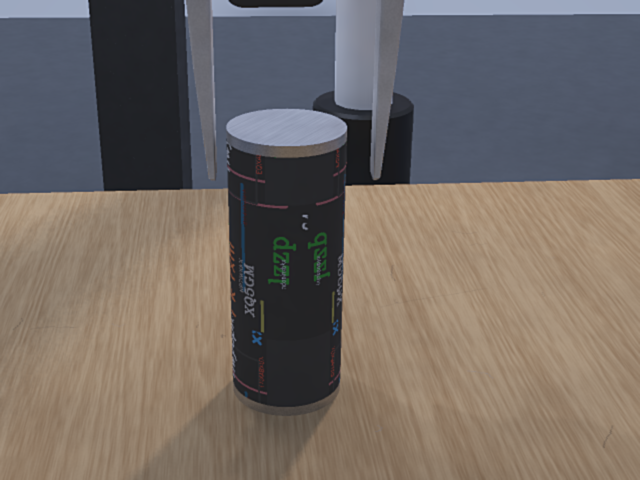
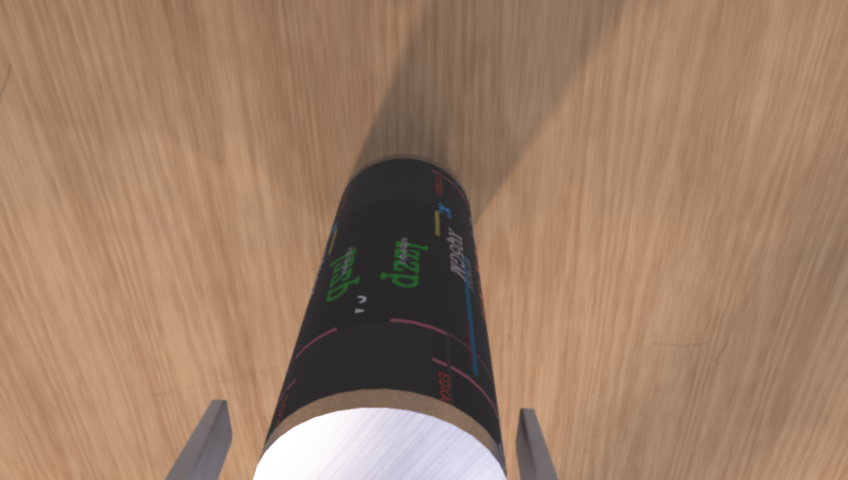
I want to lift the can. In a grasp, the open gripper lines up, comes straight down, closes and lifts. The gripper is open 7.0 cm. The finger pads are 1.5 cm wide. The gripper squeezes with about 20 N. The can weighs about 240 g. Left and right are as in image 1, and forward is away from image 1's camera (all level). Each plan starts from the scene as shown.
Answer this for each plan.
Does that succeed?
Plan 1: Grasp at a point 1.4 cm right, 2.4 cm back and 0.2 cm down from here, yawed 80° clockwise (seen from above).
No
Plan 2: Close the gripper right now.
Yes
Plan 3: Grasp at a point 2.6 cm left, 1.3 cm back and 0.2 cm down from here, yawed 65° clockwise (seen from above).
No
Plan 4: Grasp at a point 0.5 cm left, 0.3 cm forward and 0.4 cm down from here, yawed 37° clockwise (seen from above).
Yes
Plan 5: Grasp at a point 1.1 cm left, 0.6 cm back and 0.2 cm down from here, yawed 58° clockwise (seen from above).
Yes
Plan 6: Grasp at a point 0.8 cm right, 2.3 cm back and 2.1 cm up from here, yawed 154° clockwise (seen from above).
No
